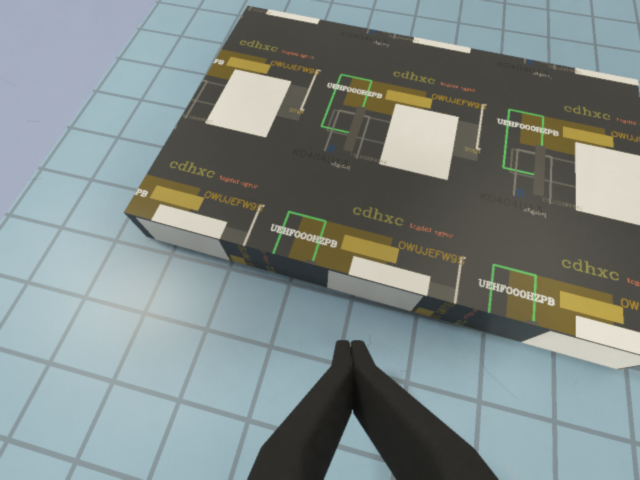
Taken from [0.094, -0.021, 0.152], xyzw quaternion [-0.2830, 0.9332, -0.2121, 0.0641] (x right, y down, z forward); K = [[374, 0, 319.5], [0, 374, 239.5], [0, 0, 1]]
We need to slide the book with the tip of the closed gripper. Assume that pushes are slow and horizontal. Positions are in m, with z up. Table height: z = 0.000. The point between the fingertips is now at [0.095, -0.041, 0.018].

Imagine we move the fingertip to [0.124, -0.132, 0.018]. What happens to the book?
It slides along with almost no turn.
